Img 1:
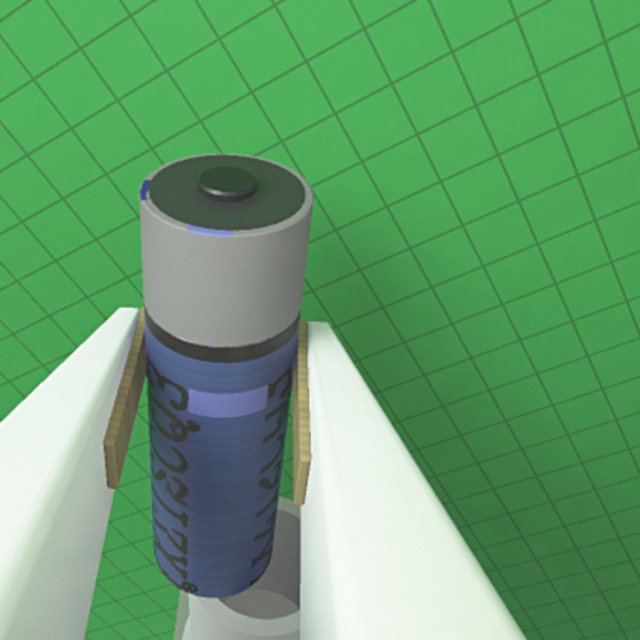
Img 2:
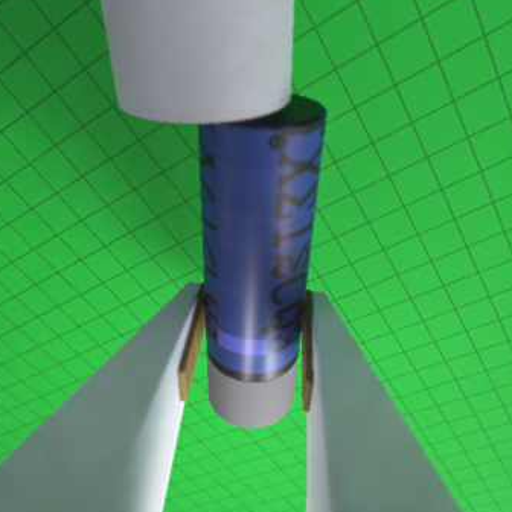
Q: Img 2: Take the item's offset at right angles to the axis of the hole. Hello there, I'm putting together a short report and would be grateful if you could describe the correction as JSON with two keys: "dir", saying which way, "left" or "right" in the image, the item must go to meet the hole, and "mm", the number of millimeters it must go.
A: {"dir": "left", "mm": 9.0}

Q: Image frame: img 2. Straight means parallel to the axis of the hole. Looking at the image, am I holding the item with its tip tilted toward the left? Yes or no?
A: No
